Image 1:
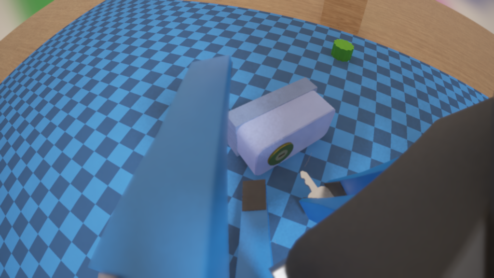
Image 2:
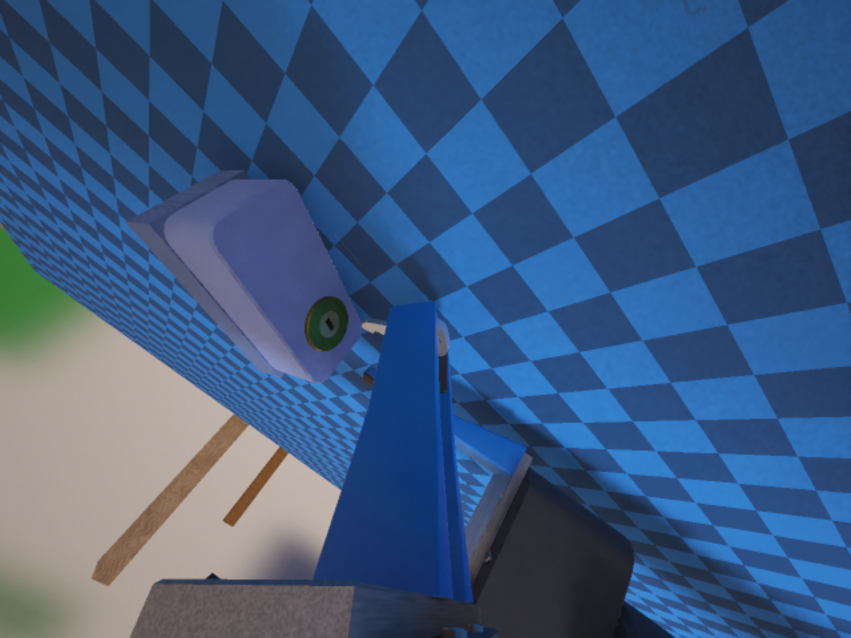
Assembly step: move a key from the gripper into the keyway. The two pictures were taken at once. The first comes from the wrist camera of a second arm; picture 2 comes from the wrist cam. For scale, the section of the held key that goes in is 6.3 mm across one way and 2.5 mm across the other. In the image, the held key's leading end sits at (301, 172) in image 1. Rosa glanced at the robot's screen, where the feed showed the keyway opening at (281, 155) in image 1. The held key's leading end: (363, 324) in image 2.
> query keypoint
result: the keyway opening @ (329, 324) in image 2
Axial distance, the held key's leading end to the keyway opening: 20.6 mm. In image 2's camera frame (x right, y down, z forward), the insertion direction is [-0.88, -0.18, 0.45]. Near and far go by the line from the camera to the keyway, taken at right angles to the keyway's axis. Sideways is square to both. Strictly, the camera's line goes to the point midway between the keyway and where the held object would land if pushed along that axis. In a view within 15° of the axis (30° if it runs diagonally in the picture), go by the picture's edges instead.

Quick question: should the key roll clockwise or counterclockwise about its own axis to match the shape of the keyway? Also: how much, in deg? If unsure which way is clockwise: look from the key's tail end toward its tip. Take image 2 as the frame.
Hard to tell from this view: somewhere between 14 deg clockwise and 17 deg counterclockwise. I'd look again from closer, or from another side.
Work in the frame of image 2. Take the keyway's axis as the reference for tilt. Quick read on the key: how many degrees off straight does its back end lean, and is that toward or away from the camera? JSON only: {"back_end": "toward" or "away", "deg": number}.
{"back_end": "away", "deg": 5}
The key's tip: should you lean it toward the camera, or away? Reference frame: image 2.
away
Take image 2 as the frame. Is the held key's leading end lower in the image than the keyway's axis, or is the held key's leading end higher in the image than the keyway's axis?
higher
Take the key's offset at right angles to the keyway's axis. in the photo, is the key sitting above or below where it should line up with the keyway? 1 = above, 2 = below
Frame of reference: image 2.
1
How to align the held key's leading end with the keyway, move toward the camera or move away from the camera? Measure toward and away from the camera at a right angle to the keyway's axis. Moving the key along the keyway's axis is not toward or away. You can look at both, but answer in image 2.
away
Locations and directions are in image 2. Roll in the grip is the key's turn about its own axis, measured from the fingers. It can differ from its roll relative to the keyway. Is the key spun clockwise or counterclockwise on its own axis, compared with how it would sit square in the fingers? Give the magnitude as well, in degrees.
Unclear from this view: somewhere between 29 deg clockwise and 2 deg counterclockwise. I'd look again from closer, or from another side.
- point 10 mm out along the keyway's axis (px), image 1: (289, 164)
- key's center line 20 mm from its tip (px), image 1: (315, 192)
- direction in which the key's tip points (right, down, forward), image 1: [-0.50, -0.74, 0.44]
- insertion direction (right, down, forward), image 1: [-0.54, -0.68, 0.50]
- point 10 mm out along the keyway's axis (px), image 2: (346, 328)
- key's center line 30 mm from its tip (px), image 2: (427, 335)
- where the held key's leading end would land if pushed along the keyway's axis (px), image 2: (327, 316)
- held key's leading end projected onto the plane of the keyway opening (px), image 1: (285, 153)
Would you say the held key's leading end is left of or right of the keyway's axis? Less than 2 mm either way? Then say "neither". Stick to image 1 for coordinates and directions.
right
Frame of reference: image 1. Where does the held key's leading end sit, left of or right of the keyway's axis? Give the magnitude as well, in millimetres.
right, 3 mm
